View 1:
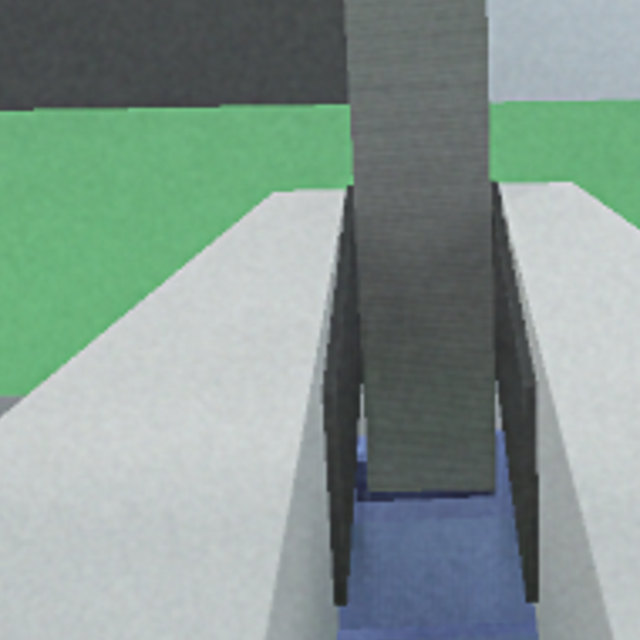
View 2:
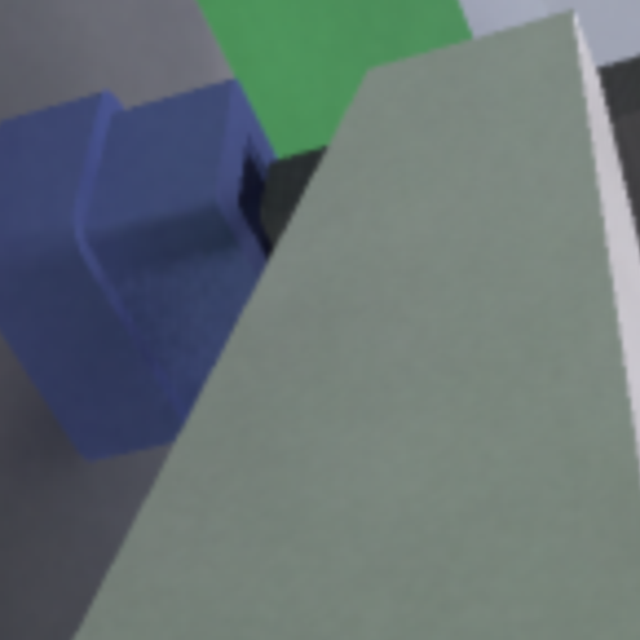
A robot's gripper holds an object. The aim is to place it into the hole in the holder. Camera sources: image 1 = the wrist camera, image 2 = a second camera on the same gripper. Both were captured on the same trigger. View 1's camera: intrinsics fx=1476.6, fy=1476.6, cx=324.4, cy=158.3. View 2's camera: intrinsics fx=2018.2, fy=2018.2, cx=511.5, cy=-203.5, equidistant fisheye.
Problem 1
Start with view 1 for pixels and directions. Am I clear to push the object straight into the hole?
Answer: Not yet. Twist the object 3° counterclockwise, as seen from its tail end. Move the object 1.1 mm left and 1.2 mm to the far side. Then guide it straight in.
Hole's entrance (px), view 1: [420, 474]
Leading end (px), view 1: [431, 470]
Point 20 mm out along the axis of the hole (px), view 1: [414, 288]
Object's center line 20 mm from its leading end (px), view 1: [425, 281]
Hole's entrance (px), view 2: [276, 230]
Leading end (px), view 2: [292, 246]
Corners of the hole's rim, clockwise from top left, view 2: [249, 141], [308, 253], [302, 320], [241, 205]
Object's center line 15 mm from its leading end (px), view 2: [461, 200]
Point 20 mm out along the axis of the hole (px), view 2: [501, 168]
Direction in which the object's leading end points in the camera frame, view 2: [-0.95, 0.30, 0.13]
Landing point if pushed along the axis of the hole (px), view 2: [279, 249]
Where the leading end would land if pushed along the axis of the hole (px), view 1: [432, 480]
